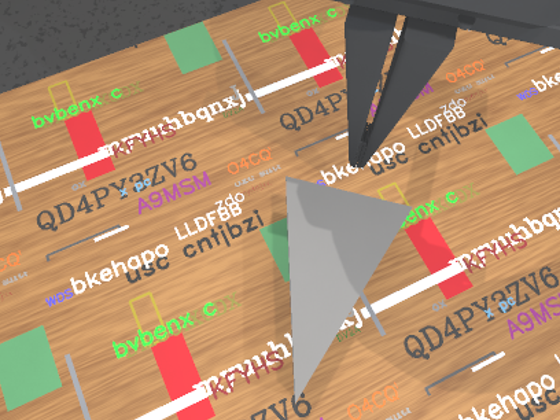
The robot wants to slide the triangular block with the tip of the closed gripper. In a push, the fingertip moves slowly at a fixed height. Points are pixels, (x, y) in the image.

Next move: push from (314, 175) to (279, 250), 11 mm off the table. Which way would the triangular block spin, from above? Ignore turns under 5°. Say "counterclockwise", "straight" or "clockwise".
counterclockwise
